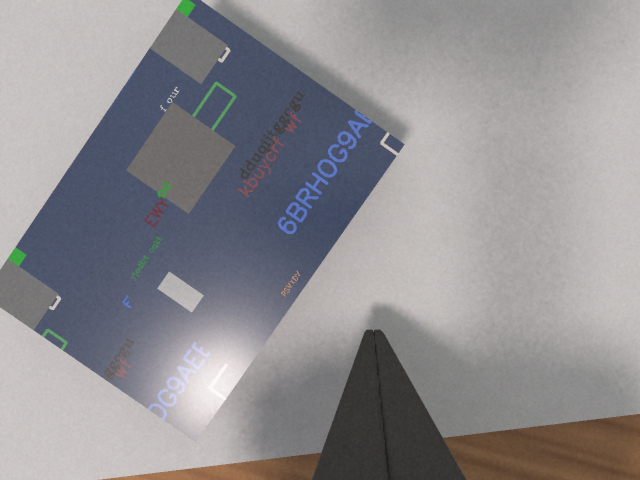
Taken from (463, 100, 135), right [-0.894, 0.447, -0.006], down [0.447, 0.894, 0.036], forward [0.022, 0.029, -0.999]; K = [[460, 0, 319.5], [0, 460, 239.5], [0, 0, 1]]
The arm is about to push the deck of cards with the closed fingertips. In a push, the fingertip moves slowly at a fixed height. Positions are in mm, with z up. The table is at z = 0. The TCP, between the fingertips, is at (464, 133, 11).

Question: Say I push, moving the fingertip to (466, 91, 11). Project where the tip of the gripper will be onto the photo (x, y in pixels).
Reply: (296, 196)

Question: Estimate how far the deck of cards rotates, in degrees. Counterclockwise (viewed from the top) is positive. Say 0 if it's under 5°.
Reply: 17
